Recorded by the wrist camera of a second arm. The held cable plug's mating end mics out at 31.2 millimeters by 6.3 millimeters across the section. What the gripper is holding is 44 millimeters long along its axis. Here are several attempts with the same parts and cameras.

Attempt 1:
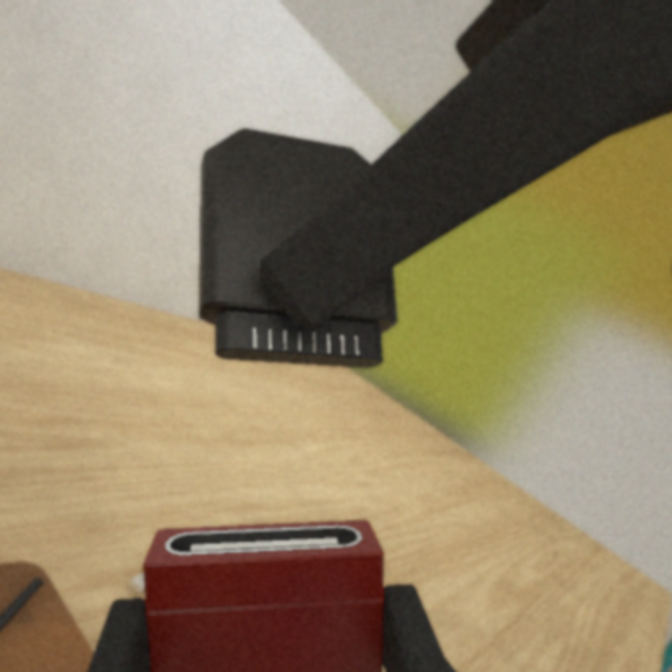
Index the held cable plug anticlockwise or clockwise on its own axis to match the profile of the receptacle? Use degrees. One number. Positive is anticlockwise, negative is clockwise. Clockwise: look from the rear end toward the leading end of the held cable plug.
-13.9
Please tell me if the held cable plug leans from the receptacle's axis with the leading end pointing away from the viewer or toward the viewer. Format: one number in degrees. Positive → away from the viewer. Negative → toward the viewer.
-25.4
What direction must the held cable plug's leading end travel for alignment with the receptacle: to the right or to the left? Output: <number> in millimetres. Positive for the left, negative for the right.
7
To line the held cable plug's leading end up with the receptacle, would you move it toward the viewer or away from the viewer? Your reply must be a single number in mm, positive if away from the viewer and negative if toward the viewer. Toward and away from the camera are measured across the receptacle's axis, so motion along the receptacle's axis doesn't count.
-10
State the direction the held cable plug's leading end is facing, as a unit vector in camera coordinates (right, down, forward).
[0.03, 0.97, -0.25]

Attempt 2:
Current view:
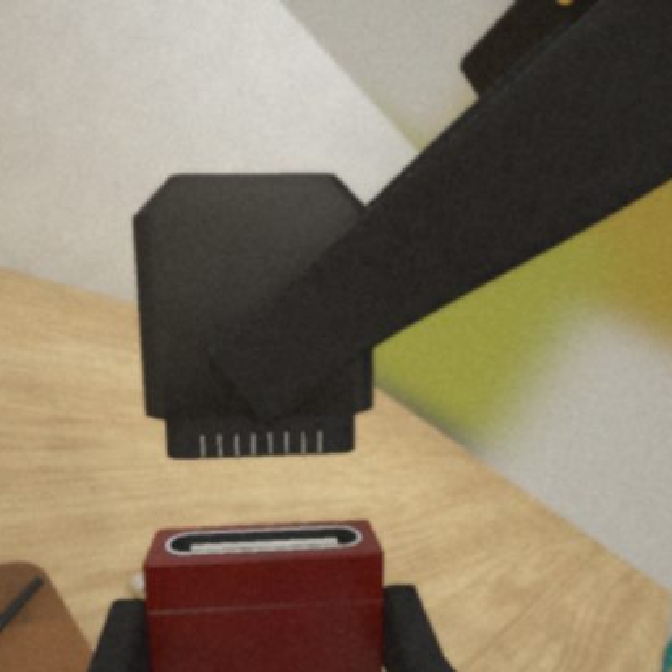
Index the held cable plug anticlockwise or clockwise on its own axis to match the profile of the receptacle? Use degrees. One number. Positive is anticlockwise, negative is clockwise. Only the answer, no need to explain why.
0.0
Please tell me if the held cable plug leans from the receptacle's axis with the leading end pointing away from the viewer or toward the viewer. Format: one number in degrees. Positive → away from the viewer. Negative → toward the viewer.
0.0
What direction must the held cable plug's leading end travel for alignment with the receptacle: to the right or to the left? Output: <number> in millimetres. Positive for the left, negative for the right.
0
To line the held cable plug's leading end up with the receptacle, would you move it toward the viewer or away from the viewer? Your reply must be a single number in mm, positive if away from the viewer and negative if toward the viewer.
0
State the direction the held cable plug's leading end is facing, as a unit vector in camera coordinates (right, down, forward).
[0.02, 0.98, 0.18]

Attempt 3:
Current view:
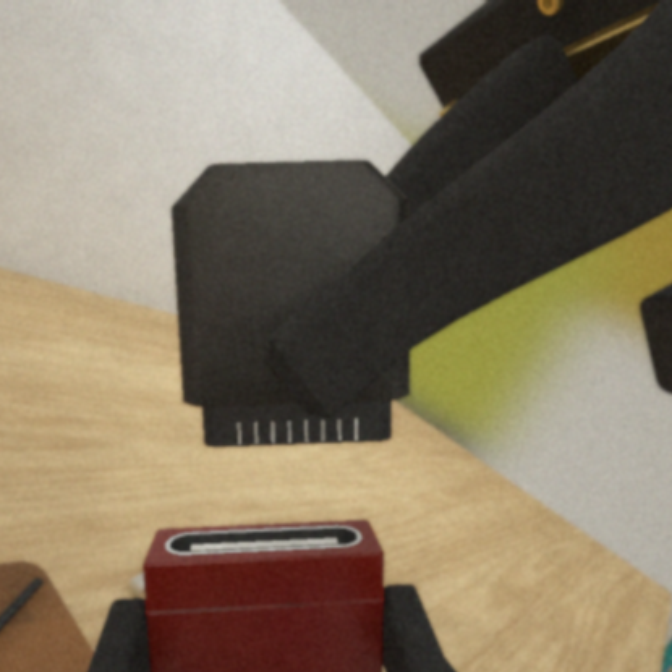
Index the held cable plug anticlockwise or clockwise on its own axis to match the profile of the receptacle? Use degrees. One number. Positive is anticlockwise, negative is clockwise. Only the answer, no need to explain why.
2.8
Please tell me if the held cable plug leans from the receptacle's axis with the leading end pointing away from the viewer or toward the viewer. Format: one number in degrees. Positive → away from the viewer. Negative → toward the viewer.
-2.1
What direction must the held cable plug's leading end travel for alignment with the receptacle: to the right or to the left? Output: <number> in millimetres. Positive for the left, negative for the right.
6
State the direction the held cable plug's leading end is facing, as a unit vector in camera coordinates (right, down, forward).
[0.03, 0.99, 0.15]

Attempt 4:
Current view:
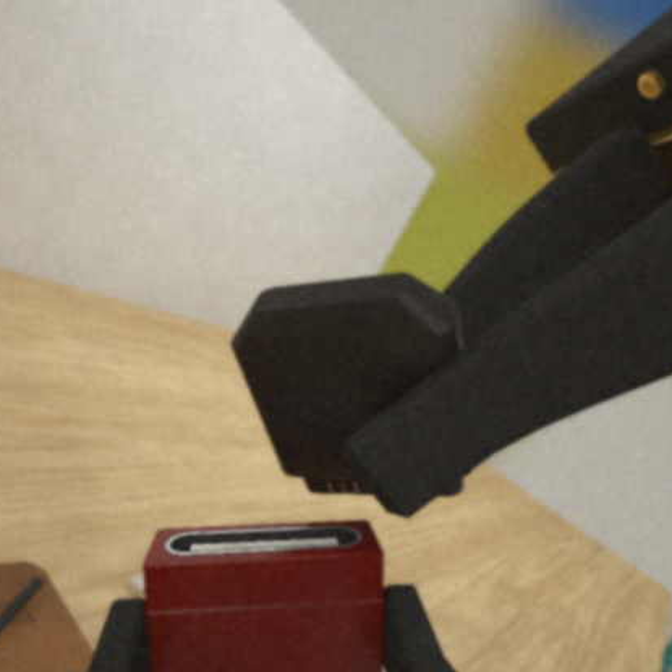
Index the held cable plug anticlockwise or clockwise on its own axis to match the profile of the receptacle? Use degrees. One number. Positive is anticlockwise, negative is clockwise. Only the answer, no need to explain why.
23.2
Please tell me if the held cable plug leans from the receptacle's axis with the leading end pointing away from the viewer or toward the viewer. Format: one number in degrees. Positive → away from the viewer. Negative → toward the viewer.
27.3
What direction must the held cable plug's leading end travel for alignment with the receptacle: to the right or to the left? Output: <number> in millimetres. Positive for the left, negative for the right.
21
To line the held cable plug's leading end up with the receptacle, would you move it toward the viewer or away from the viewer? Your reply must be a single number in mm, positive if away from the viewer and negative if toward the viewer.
-16
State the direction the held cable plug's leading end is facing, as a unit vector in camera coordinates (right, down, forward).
[0.27, 0.77, 0.59]

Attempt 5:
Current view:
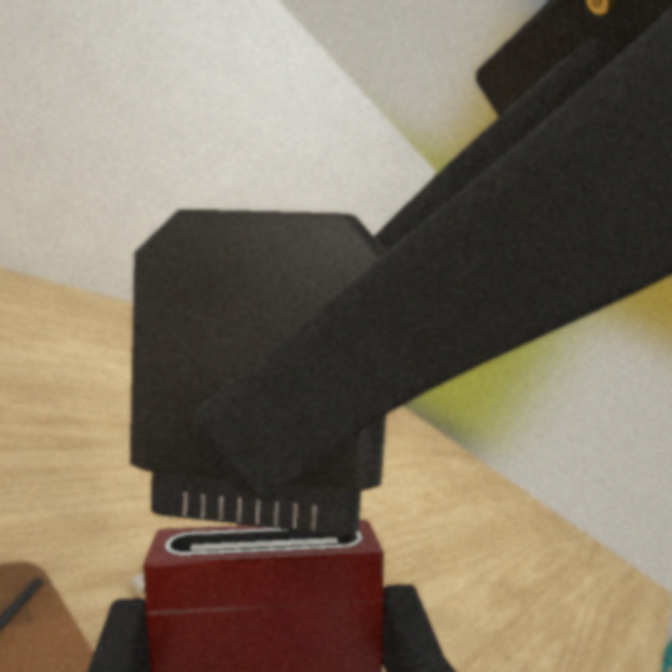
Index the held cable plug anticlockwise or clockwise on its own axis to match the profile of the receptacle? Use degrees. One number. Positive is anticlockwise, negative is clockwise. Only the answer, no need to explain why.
13.2
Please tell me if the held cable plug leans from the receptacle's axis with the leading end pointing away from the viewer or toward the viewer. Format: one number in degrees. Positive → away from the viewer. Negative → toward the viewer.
-3.6
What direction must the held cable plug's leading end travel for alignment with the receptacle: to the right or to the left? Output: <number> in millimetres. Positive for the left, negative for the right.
-2
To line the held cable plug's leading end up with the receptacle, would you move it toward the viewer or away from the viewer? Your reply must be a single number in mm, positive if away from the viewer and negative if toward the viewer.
13
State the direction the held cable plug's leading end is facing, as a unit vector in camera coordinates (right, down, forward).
[-0.05, 0.99, 0.12]
